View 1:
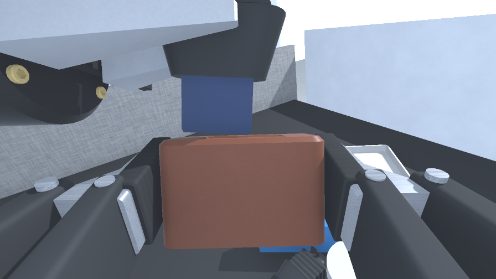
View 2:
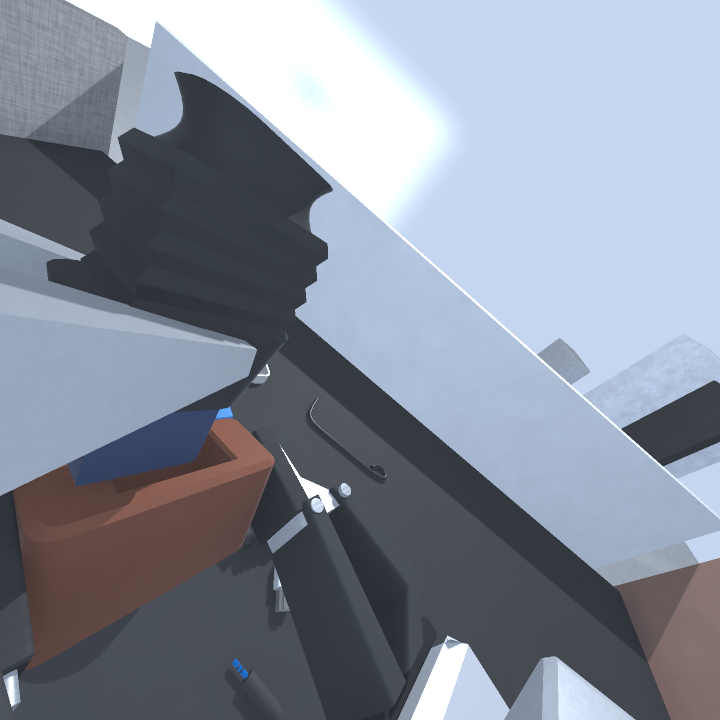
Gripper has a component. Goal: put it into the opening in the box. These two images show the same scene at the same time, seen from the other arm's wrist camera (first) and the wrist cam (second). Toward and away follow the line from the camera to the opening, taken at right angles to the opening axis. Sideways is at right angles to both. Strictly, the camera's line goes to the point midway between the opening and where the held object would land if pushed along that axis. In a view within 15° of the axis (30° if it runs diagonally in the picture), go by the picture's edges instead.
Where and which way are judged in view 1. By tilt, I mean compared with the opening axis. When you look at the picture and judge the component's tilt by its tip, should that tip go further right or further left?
The tip should go further right.
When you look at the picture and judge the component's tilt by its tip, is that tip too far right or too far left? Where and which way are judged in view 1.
The tip is too far left.
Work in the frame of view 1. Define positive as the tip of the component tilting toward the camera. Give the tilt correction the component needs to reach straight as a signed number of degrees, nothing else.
6
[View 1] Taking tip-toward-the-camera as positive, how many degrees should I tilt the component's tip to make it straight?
6 degrees
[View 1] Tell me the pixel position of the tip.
(218, 131)
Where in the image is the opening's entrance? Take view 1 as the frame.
(242, 136)
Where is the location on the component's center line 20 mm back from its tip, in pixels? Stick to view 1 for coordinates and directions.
(219, 75)
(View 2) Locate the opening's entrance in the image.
(172, 455)
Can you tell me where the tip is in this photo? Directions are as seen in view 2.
(134, 457)
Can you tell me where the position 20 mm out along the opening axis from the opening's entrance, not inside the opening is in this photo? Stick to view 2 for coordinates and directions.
(192, 386)
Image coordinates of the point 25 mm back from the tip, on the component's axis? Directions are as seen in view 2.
(172, 366)
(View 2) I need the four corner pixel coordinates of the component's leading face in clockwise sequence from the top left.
(63, 452), (175, 437), (192, 461), (76, 486)
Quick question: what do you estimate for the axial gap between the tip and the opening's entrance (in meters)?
0.002
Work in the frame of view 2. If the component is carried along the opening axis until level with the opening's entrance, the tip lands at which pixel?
(132, 464)
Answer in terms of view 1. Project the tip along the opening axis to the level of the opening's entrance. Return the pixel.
(218, 137)
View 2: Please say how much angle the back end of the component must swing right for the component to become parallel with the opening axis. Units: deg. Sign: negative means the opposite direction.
-6
